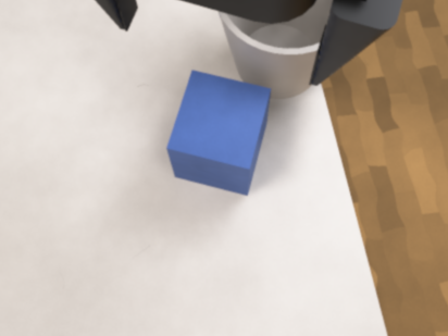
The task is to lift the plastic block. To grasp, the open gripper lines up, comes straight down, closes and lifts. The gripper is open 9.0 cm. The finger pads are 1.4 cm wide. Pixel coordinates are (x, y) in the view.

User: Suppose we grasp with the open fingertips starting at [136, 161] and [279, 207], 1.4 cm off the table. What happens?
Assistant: It's held firmly, and lifts cleanly.
